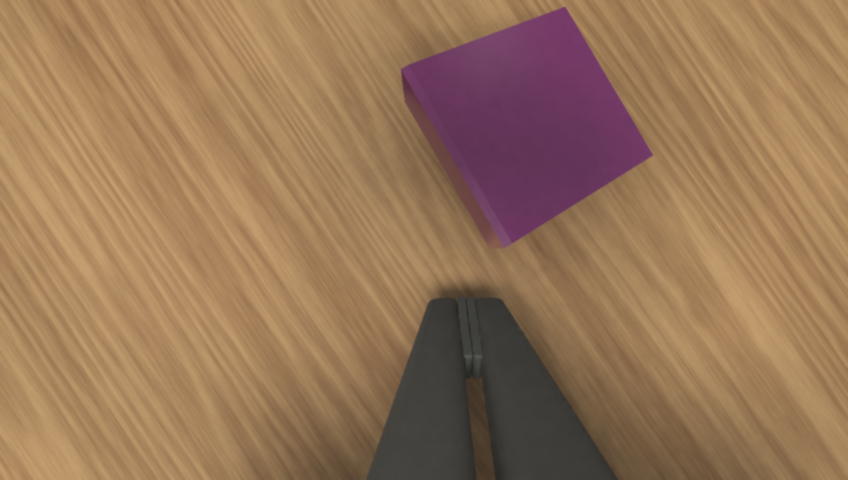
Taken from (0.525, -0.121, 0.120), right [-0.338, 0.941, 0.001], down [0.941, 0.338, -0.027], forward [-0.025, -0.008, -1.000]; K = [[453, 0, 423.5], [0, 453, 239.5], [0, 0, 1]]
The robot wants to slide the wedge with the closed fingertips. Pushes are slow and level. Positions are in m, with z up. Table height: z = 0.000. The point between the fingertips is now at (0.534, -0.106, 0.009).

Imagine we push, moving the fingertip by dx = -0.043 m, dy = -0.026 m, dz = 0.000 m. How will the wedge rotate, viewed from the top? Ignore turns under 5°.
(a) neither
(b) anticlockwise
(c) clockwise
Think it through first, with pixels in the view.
The push goes from (464, 306) to (423, 107).
In the view, it goes mostly up.
The center of mass is at (511, 133).
The push's line passes left of the center of mass.
Pushing up, left of the center of mass, turns it clockwise.
Answer: c

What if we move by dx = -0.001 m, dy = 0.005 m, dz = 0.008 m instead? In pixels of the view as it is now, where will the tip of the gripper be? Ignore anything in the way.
(491, 312)
